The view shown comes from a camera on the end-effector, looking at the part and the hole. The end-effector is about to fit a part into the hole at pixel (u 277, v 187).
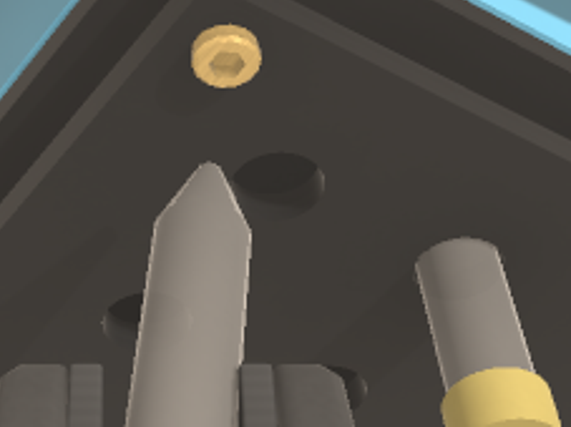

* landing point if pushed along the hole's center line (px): [205, 134]
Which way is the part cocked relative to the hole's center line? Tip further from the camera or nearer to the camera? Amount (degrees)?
further, 1 deg
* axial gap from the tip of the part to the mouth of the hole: 4.4 mm
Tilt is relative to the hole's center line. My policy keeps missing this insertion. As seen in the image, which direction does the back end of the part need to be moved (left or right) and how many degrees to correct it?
Right, 9 degrees
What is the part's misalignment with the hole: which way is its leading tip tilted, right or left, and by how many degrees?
Right, 9 degrees
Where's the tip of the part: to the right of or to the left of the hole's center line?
left
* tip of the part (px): [209, 170]
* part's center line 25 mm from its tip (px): [181, 420]
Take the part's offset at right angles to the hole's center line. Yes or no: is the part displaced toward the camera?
Yes
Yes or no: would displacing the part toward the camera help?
No
